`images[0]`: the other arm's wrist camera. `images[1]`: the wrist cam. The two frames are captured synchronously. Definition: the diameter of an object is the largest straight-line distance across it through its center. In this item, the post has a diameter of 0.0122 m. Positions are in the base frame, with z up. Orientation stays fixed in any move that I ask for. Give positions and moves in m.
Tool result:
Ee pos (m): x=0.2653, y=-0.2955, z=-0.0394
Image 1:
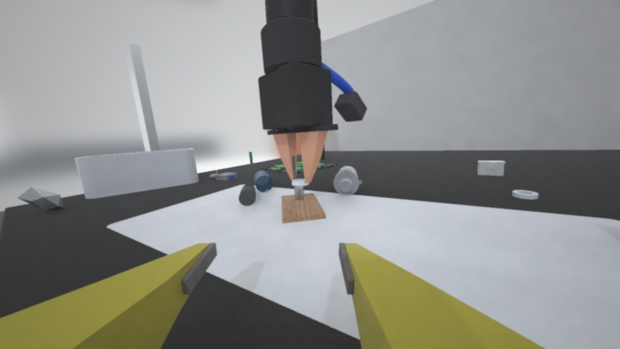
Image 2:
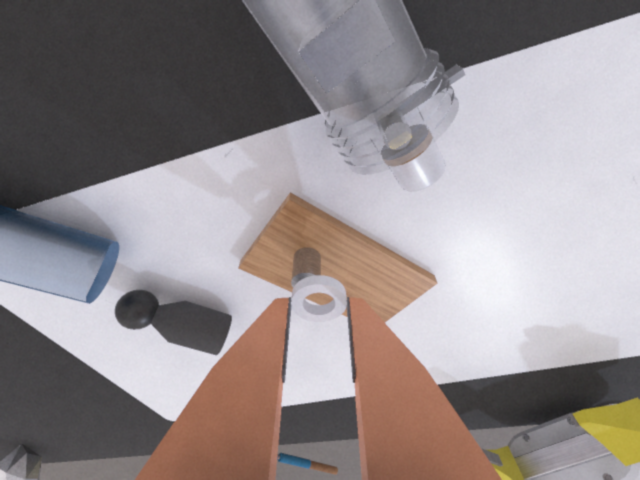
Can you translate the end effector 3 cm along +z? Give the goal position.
x=0.2653, y=-0.2955, z=-0.0094
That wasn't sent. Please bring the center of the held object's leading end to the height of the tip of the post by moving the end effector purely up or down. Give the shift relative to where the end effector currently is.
x=0.0000, y=0.0000, z=-0.0050
